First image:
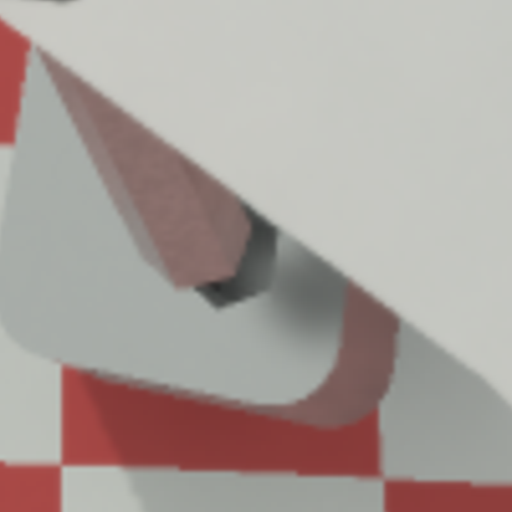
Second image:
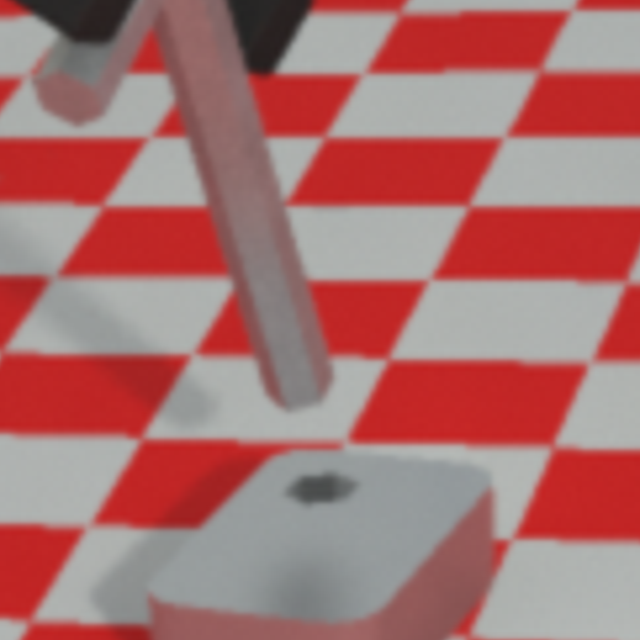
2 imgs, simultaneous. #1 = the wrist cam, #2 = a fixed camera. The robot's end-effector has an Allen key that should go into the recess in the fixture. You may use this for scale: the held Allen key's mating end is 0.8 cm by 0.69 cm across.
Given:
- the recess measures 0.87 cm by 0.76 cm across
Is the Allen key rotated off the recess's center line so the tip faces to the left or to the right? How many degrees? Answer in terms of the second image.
9° right
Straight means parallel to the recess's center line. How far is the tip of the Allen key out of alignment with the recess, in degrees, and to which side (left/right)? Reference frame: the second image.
9 degrees, right
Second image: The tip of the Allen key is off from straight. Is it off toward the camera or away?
away
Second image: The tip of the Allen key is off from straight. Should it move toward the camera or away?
toward
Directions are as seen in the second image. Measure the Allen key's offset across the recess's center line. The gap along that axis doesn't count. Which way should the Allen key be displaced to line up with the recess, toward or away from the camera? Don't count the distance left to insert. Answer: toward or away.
toward
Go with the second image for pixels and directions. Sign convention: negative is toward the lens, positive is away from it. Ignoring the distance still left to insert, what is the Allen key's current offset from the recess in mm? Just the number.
2
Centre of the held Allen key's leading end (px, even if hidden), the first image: (197, 246)
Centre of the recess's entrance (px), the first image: (225, 250)
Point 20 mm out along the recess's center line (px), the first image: (121, 198)
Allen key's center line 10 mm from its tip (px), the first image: (155, 160)
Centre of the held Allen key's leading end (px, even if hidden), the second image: (301, 389)
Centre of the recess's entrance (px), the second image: (321, 488)
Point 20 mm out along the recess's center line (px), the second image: (313, 326)
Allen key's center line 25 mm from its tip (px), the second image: (255, 236)
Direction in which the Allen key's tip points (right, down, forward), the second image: [0.33, 0.54, 0.77]
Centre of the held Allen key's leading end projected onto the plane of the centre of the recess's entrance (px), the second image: (306, 481)
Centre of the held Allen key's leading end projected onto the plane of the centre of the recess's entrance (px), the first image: (255, 274)
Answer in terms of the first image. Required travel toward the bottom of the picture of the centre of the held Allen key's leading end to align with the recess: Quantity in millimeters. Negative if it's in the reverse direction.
-1
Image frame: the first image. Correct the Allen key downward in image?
No
